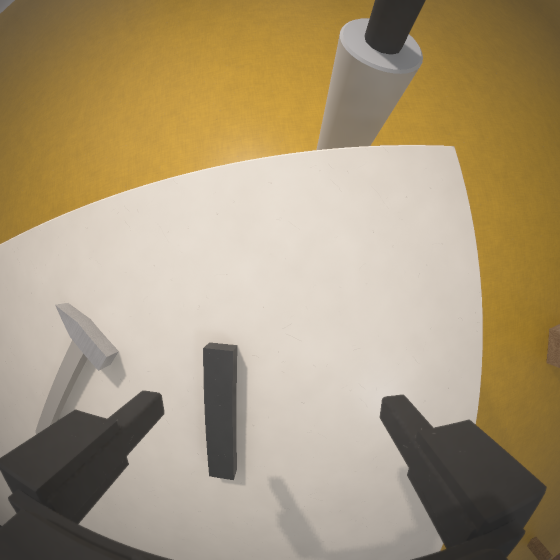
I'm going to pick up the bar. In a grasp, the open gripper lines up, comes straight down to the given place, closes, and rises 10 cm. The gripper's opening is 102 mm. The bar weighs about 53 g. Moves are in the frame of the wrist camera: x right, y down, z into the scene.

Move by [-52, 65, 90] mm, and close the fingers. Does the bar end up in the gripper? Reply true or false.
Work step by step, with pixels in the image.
Open fingertips: [158, 419] and [272, 430]
Their height above the table: 22 mm
Way in: clear.
Between the pads: nothing. They close 4 mm short of it.
Answer: false

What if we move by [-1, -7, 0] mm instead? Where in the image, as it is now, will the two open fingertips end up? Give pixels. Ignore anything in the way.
[161, 389] and [379, 393]

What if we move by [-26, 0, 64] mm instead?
[166, 362] and [310, 367]
